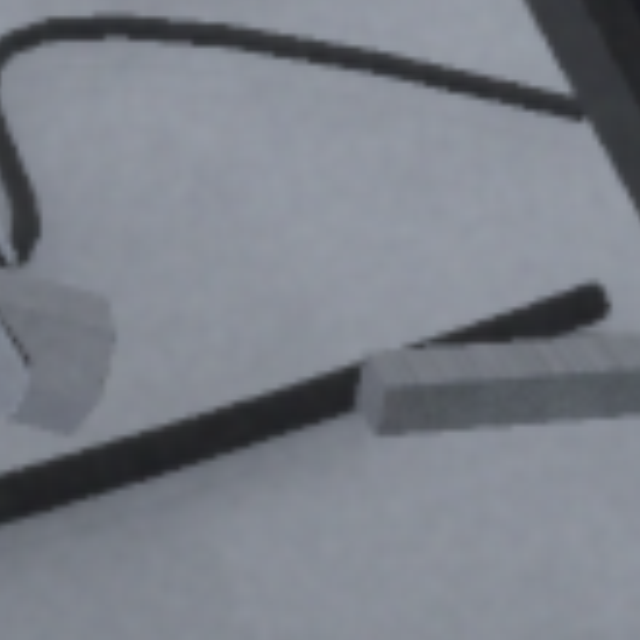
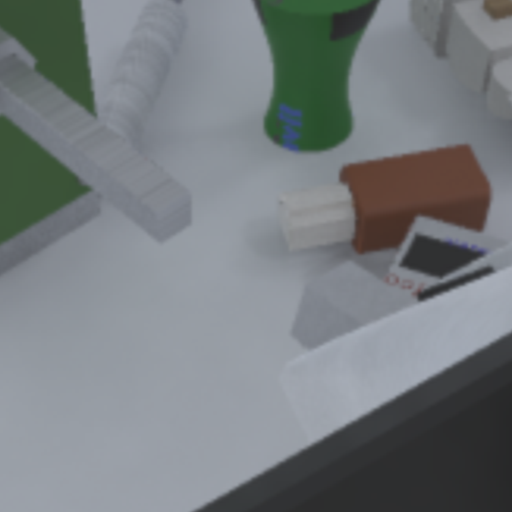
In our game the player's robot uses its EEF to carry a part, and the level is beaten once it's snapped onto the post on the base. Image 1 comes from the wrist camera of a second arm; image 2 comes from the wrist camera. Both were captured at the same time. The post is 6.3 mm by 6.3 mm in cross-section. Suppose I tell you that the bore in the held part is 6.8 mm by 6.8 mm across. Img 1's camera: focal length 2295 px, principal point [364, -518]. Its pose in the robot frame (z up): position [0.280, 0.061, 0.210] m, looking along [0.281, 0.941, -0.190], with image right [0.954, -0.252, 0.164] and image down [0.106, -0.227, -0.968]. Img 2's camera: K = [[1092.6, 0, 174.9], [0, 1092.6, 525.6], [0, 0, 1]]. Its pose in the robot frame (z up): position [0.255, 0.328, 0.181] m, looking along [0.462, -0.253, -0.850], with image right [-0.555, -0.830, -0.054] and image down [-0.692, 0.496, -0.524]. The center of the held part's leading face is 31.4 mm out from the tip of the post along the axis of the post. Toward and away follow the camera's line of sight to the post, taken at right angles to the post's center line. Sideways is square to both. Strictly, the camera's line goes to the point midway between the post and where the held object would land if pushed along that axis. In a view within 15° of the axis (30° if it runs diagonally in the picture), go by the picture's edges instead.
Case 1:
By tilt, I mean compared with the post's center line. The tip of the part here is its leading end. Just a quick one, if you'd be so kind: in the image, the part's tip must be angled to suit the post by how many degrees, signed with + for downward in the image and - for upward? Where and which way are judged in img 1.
-17°
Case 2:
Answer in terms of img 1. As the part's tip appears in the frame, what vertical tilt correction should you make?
Tip tilted up
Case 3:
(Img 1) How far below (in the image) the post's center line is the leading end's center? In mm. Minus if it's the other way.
-4.6
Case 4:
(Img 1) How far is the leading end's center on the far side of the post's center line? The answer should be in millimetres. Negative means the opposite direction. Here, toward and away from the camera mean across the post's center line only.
-3.5
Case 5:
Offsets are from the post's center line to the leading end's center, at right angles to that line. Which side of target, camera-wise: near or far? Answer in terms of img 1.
Near.
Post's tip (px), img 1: [370, 394]
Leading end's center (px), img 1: [91, 366]
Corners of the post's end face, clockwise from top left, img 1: [365, 349], [386, 385], [376, 439], [355, 402]
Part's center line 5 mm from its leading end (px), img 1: [44, 353]
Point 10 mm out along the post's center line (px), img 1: [282, 400]
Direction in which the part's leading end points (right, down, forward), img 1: [0.89, 0.36, 0.29]
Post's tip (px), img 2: [174, 217]
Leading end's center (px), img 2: [331, 309]
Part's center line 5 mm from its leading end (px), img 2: [355, 326]
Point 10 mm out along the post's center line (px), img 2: [220, 254]
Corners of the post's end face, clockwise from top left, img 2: [156, 211], [190, 190], [192, 223], [159, 245]
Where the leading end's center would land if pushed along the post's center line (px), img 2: [174, 185]
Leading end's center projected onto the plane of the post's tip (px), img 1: [381, 346]
